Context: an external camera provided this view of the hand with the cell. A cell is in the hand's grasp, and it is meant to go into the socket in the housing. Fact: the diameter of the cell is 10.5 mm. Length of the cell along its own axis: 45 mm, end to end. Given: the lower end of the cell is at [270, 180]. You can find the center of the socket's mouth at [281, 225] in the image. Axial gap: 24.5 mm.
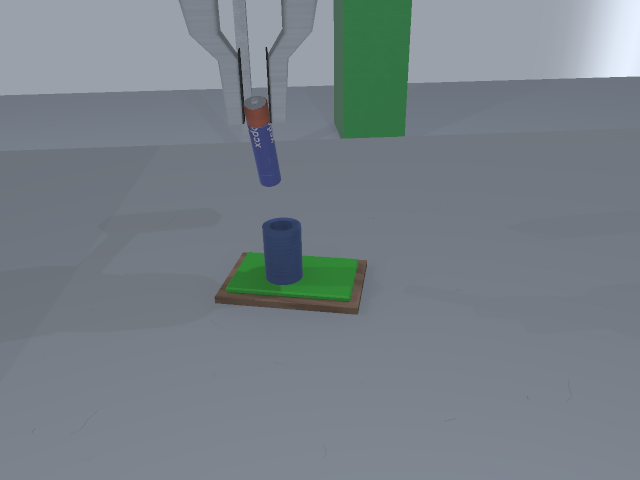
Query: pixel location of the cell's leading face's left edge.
[260, 181]

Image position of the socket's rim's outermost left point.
[269, 226]

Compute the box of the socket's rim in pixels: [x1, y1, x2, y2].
[269, 220, 293, 230]

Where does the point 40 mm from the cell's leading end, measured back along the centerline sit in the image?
[256, 110]

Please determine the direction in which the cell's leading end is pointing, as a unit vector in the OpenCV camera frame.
[0.08, 0.66, 0.74]

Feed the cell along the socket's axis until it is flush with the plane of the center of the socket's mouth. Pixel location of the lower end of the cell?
[273, 226]

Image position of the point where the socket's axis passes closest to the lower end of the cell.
[279, 179]

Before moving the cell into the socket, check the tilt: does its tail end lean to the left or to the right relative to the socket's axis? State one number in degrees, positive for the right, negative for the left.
-6

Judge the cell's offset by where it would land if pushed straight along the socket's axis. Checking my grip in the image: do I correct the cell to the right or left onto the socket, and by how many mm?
Right, 4 mm

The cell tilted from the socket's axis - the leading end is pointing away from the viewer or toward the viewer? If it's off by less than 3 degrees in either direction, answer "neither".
away

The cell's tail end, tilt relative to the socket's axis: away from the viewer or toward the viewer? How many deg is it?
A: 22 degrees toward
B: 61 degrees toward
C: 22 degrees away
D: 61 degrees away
A

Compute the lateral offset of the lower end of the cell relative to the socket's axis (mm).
4 mm
